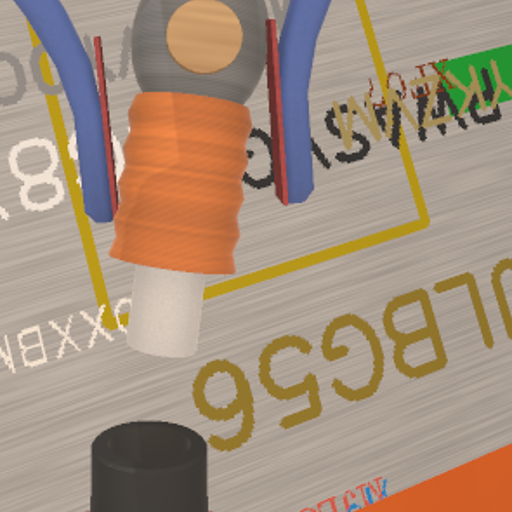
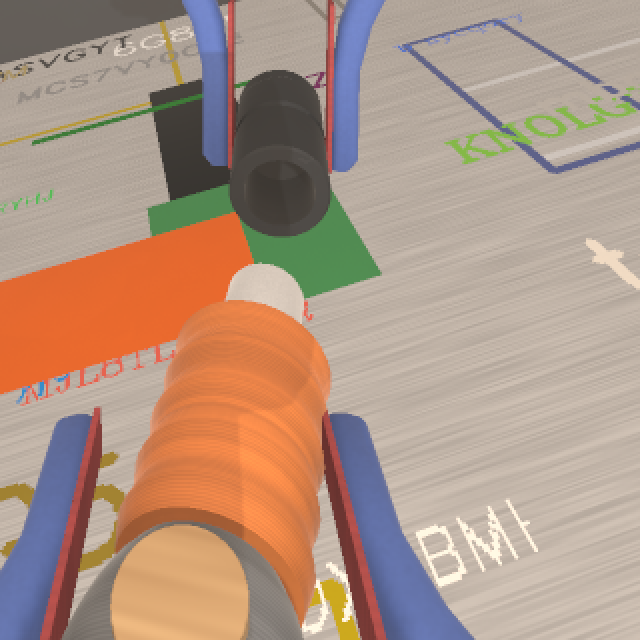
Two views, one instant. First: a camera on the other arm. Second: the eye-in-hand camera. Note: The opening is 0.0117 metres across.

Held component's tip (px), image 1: (160, 347)
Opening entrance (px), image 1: (149, 442)
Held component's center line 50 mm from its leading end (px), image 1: (199, 45)
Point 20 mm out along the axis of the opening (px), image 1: (149, 299)
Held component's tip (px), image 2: (266, 294)
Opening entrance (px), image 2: (279, 193)
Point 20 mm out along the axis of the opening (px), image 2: (279, 277)
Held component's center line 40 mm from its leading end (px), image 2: (206, 587)
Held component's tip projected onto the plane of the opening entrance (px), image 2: (267, 250)
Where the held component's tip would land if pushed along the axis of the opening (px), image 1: (161, 413)
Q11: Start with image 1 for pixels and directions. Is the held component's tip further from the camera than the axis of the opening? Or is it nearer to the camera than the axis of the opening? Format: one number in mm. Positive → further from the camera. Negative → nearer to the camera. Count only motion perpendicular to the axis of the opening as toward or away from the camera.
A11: 10.6
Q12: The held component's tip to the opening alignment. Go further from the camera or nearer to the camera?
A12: Nearer
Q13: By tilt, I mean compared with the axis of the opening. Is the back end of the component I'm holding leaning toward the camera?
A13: No.
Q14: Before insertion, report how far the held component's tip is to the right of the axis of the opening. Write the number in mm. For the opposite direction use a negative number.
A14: 1.8
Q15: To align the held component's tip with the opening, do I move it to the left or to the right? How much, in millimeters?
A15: Left, 1.8 mm
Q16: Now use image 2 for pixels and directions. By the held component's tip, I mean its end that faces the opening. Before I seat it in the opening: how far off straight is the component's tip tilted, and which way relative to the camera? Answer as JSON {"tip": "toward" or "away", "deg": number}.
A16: {"tip": "toward", "deg": 2}
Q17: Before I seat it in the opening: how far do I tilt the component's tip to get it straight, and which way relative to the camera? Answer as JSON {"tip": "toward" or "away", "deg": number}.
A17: {"tip": "away", "deg": 2}
